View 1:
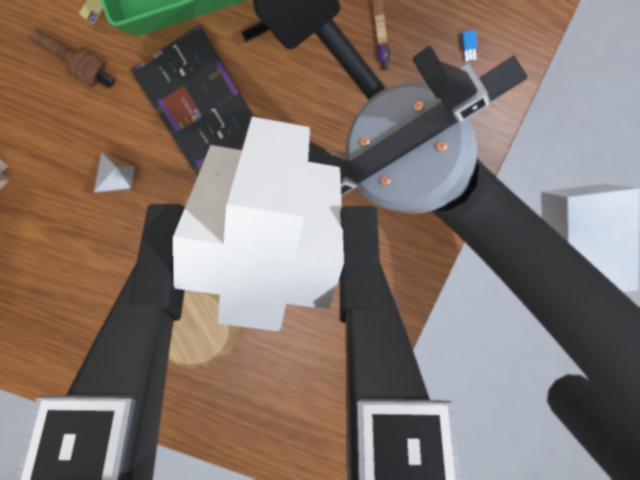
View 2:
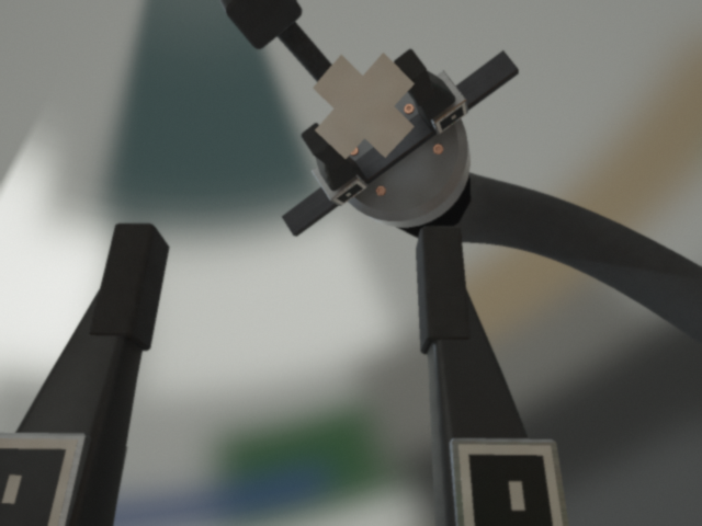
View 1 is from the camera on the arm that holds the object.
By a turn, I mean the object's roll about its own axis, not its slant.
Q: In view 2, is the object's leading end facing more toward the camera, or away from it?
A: Toward
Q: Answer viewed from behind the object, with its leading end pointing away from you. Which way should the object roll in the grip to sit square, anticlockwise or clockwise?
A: Anticlockwise
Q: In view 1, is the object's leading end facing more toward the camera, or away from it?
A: Away
